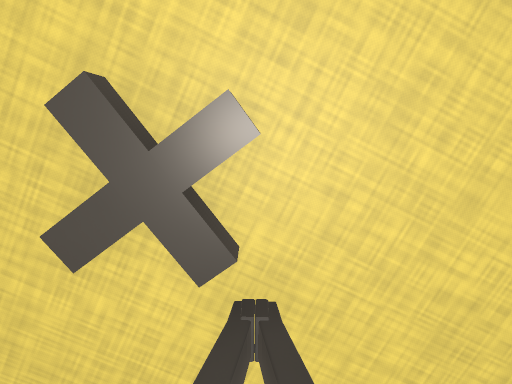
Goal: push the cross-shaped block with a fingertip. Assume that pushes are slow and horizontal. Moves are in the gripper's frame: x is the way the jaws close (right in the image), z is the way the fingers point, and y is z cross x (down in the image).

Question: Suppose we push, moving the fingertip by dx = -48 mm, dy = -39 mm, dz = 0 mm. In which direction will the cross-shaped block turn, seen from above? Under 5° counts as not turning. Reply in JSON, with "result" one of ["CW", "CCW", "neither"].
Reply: {"result": "CW"}
